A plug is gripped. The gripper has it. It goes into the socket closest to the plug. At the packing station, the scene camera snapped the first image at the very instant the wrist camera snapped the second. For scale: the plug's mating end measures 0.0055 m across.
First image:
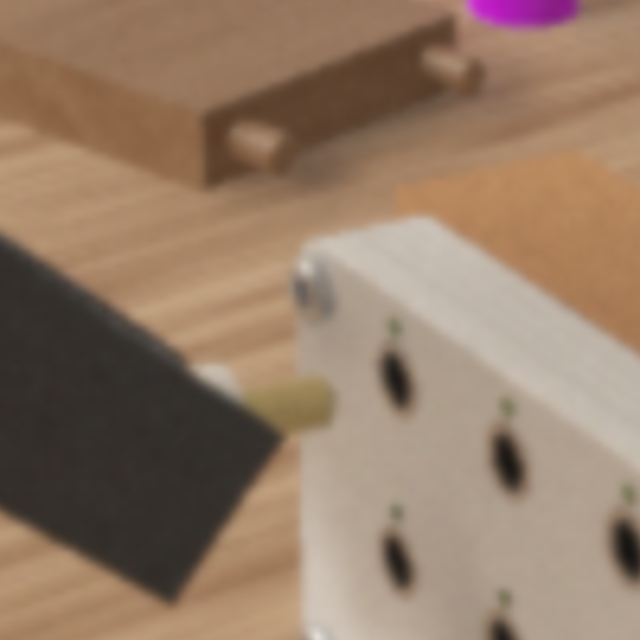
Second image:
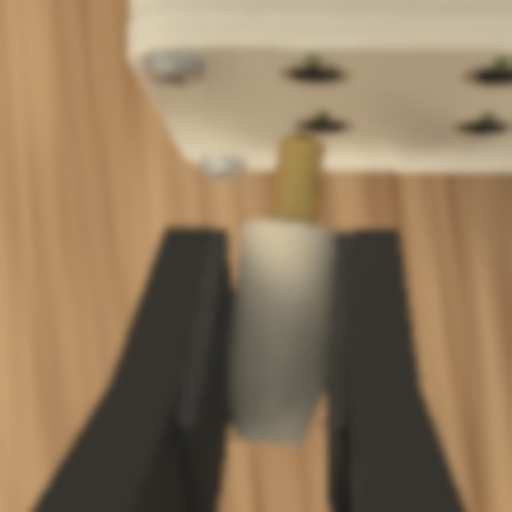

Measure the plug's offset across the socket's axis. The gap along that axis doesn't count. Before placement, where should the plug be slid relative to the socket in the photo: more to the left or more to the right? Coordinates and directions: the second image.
It should be slid more to the right.
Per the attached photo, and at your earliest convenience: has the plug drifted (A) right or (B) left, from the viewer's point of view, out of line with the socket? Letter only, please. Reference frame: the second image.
B
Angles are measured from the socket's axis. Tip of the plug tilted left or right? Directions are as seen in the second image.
Right
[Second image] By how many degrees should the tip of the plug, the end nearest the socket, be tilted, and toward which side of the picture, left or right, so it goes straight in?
5° to the left
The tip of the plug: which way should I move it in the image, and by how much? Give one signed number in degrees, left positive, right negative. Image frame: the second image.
5°
